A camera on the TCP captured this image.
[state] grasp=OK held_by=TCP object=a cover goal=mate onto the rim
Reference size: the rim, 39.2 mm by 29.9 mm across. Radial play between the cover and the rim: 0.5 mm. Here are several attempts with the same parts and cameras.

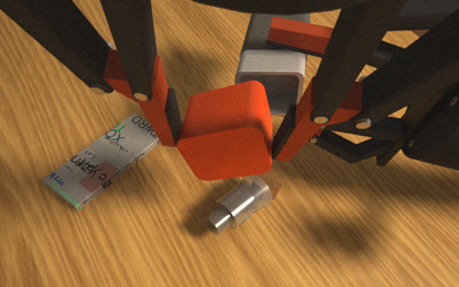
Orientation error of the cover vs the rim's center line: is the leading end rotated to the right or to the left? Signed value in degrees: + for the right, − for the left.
-5.4

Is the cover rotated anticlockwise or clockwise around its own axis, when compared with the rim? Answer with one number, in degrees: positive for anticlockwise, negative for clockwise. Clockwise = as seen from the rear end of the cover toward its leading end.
+12.3

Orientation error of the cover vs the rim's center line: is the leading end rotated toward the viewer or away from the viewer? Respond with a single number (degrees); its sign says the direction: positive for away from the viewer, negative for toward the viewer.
+1.2

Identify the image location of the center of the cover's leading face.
[230, 113]

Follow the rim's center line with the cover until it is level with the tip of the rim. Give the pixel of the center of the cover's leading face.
[237, 88]

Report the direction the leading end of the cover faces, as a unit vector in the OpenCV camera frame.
[0.10, -0.86, 0.50]

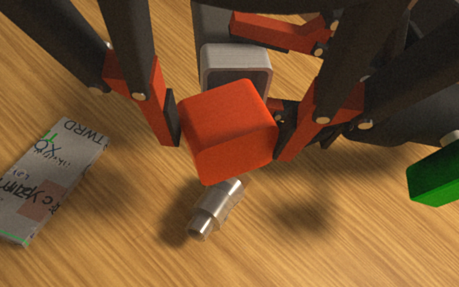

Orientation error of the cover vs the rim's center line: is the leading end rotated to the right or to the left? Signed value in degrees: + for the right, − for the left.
-13.8

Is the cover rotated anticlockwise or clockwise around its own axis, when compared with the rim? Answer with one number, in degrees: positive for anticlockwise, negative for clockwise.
+9.3

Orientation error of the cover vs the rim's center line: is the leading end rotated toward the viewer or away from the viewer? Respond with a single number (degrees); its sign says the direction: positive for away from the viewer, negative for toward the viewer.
-5.5

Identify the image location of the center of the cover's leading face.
[215, 112]

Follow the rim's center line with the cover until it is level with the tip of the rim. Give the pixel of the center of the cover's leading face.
[212, 92]

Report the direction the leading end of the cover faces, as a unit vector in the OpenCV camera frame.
[-0.35, -0.85, 0.38]

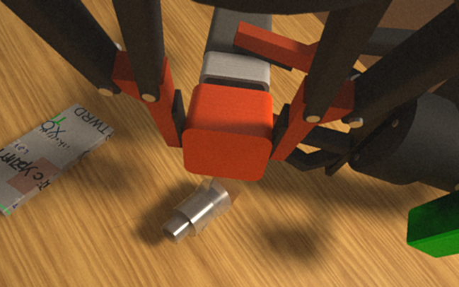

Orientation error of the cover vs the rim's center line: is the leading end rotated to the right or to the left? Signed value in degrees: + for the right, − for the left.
0.0

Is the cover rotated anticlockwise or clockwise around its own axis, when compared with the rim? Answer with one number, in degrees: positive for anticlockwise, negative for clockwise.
0.0

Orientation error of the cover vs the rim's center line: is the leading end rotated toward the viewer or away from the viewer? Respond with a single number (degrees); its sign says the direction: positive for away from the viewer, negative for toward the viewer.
0.0

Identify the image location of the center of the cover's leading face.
[230, 113]

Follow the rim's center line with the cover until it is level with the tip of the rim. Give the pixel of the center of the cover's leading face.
[232, 101]

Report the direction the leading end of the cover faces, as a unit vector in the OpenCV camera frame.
[0.10, -0.86, 0.50]

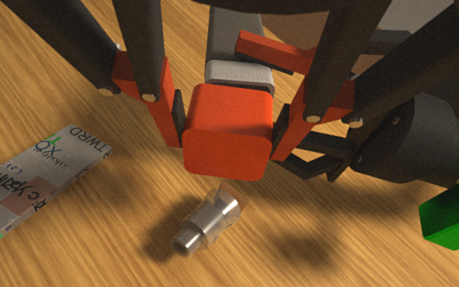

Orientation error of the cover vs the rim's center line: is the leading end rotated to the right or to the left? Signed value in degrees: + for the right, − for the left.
+6.0

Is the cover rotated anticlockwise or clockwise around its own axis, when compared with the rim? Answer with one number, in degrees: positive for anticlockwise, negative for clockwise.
0.0

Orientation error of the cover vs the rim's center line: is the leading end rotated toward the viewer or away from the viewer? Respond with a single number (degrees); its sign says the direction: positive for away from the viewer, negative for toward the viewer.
-6.6

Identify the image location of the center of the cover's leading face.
[230, 113]

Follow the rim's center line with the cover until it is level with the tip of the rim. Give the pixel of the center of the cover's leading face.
[230, 105]

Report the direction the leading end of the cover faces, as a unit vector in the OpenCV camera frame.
[0.10, -0.86, 0.50]

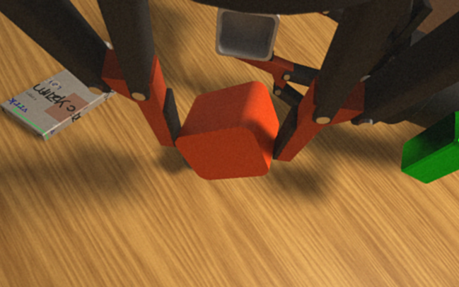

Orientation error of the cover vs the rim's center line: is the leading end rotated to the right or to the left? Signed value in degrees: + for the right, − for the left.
+9.0

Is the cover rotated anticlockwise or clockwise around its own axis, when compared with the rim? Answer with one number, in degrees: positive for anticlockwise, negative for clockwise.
+29.4

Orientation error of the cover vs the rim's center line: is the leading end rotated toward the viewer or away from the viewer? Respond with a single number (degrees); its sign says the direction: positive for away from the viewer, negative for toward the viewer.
+0.2

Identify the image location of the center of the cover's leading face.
[236, 113]

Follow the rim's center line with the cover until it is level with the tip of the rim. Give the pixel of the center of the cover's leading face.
[244, 47]

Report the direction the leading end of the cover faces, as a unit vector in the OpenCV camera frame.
[0.26, -0.84, 0.48]

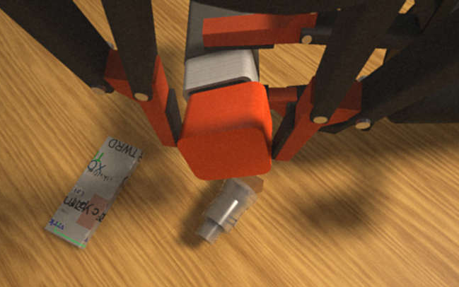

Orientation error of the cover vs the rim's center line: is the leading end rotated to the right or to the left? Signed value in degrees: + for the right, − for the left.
+4.5

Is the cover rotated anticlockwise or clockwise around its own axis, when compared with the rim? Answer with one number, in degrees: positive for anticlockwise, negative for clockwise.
+0.3

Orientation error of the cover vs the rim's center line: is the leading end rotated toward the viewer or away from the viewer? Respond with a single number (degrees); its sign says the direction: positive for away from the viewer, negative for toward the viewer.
+10.6

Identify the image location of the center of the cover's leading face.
[230, 113]

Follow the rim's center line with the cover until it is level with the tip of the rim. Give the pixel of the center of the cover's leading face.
[230, 102]

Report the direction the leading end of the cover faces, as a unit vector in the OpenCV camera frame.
[0.10, -0.86, 0.50]

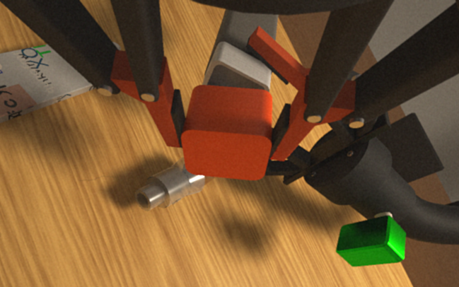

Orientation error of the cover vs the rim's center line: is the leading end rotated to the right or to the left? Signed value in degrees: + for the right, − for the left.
-3.4

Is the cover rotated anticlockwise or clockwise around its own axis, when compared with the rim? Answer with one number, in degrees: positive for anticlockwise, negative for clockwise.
+22.5

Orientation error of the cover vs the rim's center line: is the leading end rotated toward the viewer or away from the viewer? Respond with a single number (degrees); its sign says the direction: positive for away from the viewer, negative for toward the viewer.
-1.9

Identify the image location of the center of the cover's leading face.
[230, 113]

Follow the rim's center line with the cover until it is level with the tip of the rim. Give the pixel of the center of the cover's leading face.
[237, 84]

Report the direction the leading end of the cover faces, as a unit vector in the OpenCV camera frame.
[0.10, -0.86, 0.50]

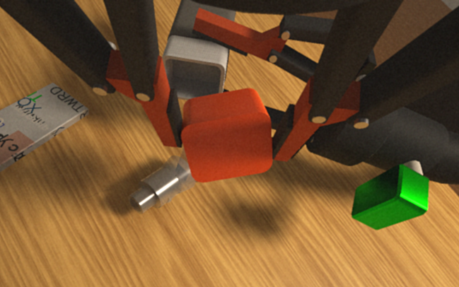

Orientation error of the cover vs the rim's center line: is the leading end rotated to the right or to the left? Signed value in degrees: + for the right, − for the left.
-6.1

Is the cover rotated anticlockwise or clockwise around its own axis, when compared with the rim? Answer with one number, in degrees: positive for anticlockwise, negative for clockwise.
+15.0

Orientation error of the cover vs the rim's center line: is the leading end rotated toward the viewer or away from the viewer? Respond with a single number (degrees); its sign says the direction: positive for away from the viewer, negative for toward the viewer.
+19.9

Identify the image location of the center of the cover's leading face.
[223, 122]

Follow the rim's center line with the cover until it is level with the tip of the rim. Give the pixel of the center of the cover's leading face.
[228, 86]

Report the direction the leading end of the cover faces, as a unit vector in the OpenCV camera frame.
[-0.07, -0.67, 0.74]
